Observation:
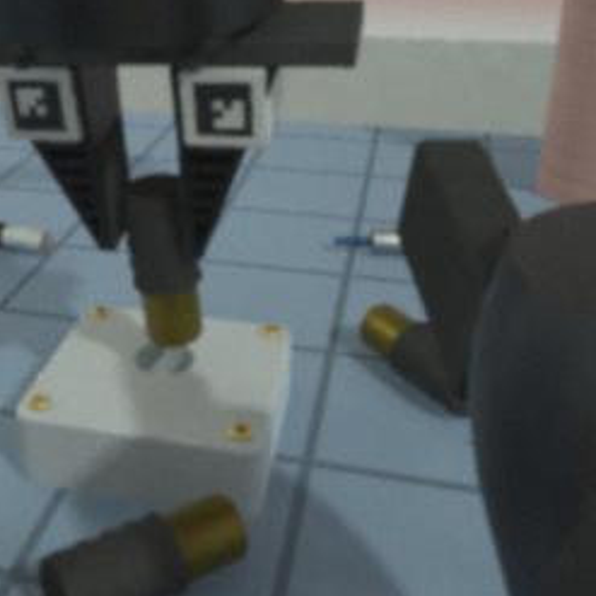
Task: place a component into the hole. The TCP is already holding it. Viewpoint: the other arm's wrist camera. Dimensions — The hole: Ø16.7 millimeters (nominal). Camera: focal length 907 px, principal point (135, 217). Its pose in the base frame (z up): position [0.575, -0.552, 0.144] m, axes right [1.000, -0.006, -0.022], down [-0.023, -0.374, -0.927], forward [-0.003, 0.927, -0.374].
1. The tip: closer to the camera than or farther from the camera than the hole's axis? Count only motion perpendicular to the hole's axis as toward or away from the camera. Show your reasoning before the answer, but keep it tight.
Tip at (175, 332), hole at (163, 357)
Gap along the axis ≈ 10.5 mm
Pushed straight in, it lands at (175, 368)
Its miss has a component of 10.5 px closer to the camera
Scale that way ≈ 2.0 px/mm
Offset = 10.5 / 2.0 = 5.2 mm
So: closer
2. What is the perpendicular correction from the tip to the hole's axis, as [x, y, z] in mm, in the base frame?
[-2.9, 5.3, 0.0]
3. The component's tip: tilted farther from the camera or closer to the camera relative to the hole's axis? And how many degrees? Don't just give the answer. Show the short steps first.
Tip at (175, 332)
30 mm back along its center line: (160, 228)
If it were straight, that would be at (174, 224)
The difference has a component of 2.9 px closer to the camera
At about 1.59 px/mm, that's 2.9 / 1.59 = 1.8 mm
Its top leans asin(1.8 / 30) = 3° that way, so its tip points farther from the camera
So: farther, 3 deg
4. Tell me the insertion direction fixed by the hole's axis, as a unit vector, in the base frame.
[0.00, 0.00, -1.00]
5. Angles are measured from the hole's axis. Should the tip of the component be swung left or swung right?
It should be swung left.
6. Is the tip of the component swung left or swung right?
It's swung right.
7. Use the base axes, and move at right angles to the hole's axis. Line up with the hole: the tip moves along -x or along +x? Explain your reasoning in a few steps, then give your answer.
Move right ≈ -3.0 mm, along [1.00, -0.04, 0.00]
Move farther from the camera ≈ 5.2 mm, along [0.04, 1.00, 0.00]
x: -3.0 × 1.0 + 5.2 × 0.04 = -2.8 mm
So: -x
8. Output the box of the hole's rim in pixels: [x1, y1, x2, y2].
[132, 342, 195, 374]
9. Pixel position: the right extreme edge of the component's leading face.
(202, 330)
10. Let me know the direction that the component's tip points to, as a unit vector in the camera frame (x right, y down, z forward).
[0.14, 0.89, 0.42]
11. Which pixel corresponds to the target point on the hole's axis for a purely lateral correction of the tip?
(163, 323)
